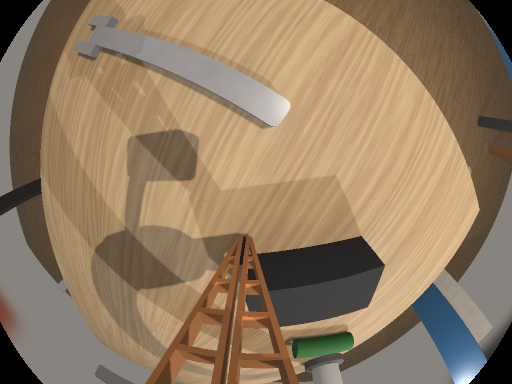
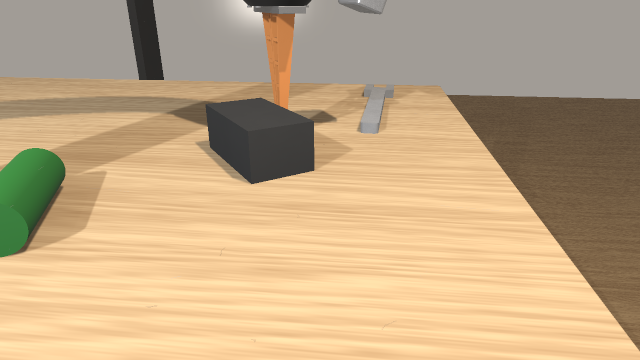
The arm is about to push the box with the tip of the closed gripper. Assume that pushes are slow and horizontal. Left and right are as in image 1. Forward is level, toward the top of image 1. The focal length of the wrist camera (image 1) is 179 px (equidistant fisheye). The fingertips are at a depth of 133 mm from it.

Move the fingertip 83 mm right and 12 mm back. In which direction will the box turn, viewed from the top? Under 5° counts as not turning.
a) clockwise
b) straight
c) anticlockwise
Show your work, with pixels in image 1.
The push goes from (244, 239) to (342, 248).
In image 1, it goes mostly right.
The center of mass is at (312, 286). Projected to the push's height, it's at (308, 274).
The push's line passes above the center of mass.
Pushing right, above the center of mass, turns it clockwise.
Answer: a

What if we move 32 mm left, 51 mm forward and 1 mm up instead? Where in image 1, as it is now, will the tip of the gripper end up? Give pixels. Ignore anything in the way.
(196, 174)

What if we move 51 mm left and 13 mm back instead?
(186, 248)
